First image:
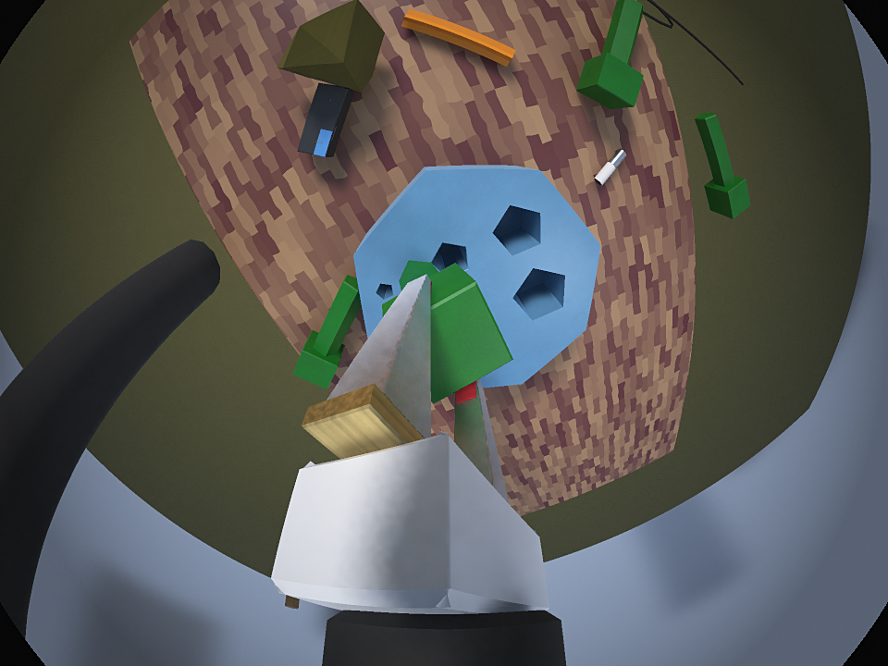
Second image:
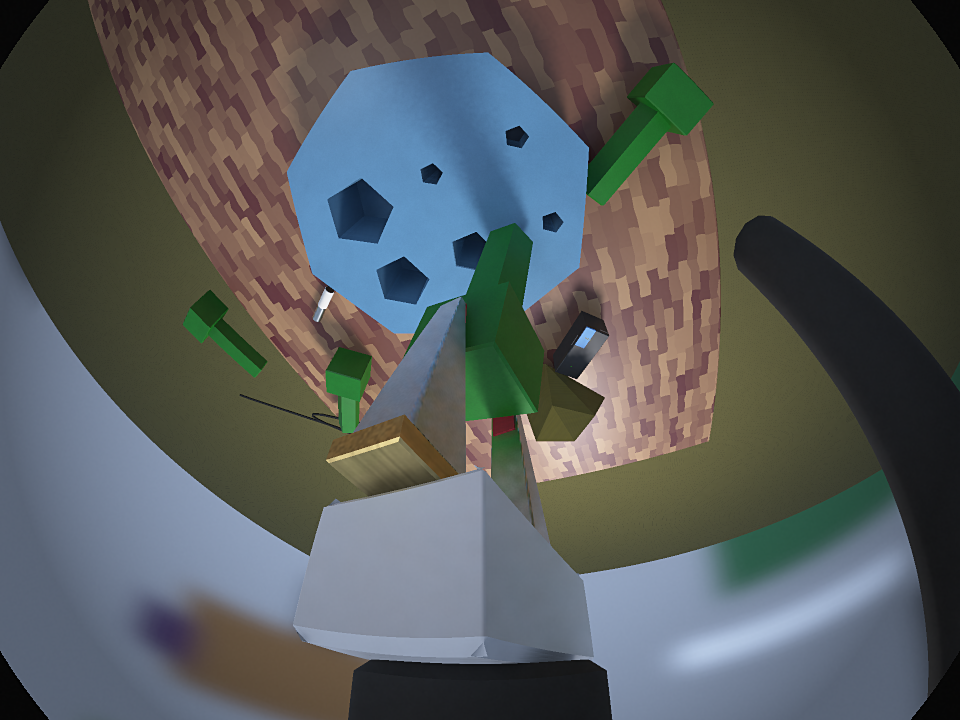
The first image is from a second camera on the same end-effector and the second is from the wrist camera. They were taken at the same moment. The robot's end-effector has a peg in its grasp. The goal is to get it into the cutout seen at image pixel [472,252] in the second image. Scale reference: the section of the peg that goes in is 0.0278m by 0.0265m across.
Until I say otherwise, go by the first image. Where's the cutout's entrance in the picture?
[451, 260]
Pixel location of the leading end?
[417, 276]
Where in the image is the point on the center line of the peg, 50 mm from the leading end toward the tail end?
[427, 296]
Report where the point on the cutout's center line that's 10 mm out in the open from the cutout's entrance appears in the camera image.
[452, 264]
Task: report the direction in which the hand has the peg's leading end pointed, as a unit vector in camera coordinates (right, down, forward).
[-0.20, -0.40, 0.89]
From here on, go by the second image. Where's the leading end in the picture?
[510, 241]
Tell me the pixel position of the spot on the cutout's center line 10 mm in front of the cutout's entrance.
[470, 258]
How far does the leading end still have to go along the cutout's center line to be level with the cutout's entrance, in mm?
4.7 mm
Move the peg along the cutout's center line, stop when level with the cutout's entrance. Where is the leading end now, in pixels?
[510, 239]
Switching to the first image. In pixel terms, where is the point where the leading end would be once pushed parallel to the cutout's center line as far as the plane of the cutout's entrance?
[417, 274]
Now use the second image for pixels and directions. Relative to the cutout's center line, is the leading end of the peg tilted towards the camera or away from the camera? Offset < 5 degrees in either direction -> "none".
Towards
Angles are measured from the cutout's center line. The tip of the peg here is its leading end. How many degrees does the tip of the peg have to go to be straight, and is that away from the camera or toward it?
8°, away from the camera
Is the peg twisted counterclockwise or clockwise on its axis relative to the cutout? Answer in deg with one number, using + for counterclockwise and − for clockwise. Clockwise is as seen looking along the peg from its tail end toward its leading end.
+2
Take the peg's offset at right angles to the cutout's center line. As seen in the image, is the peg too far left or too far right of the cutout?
Too far right
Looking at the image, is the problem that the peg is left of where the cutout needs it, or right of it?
It's right of it.
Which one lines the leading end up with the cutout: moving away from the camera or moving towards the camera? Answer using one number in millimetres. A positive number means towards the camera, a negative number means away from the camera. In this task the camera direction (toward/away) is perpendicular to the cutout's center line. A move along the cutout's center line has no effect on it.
-13.0
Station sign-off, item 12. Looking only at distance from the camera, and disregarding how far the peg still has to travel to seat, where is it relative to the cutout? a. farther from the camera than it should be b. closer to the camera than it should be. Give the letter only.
b
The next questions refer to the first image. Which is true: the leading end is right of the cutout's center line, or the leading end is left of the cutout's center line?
Left
